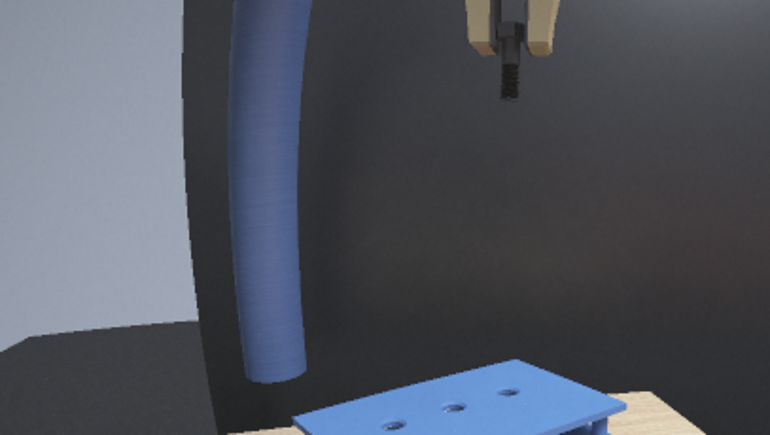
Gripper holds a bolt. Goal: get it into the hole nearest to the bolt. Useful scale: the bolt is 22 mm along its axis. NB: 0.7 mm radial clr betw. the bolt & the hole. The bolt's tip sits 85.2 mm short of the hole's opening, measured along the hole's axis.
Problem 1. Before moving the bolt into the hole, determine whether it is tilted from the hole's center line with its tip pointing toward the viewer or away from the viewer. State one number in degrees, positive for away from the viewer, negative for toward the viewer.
-1
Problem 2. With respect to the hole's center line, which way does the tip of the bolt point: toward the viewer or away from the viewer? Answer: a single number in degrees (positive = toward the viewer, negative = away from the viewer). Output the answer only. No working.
+1
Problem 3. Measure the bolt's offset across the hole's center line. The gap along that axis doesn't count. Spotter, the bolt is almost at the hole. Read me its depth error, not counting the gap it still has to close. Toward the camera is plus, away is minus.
+6 mm
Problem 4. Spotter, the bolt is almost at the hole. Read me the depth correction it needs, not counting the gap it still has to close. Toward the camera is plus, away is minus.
-6 mm
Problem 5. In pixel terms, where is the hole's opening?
[506, 391]
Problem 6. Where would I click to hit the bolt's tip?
[509, 100]
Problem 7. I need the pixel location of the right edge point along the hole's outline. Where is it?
[517, 391]
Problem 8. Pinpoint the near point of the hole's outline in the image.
[506, 394]
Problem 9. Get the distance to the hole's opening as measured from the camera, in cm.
18.6 cm
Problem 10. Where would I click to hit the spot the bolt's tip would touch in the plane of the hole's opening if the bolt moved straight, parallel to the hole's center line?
[503, 398]
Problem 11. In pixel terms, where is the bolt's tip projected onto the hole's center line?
[512, 102]
